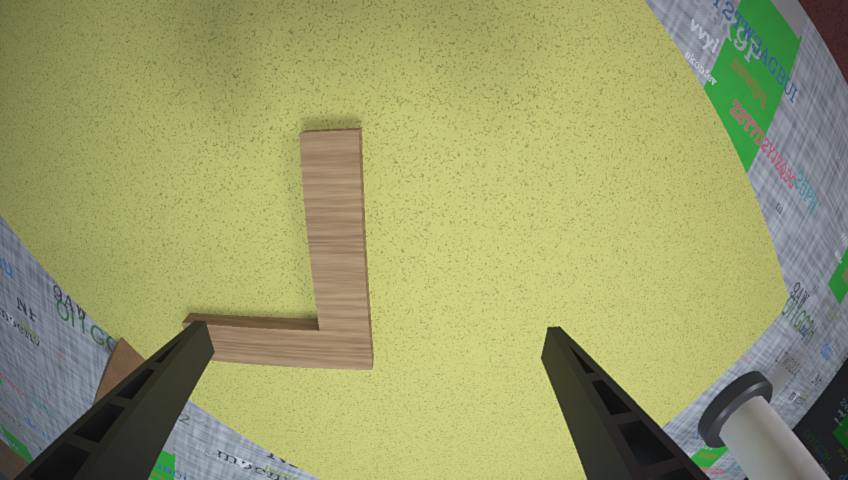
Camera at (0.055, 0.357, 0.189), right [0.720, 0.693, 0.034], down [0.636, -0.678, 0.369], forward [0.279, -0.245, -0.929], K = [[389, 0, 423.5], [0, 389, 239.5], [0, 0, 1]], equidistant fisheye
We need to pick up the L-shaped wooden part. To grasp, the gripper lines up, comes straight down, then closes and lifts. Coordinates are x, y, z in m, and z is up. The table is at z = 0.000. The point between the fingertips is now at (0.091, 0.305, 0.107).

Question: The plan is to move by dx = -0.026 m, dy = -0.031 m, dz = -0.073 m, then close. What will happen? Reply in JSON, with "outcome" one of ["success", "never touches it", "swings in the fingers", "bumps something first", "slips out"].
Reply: {"outcome": "never touches it"}

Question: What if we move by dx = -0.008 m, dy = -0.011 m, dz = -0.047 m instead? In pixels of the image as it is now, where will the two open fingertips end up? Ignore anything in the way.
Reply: (232, 273) and (471, 276)

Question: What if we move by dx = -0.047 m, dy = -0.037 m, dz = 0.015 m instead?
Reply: (45, 329) and (310, 366)

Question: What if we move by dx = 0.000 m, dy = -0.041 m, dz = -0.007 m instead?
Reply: (174, 387) and (436, 407)

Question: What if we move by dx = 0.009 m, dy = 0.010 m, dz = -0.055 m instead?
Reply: (297, 256) and (533, 257)

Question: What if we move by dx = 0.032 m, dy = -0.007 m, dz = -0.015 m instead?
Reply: (297, 378) and (568, 374)

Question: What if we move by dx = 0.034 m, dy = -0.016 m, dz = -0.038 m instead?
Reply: (300, 354) and (532, 354)
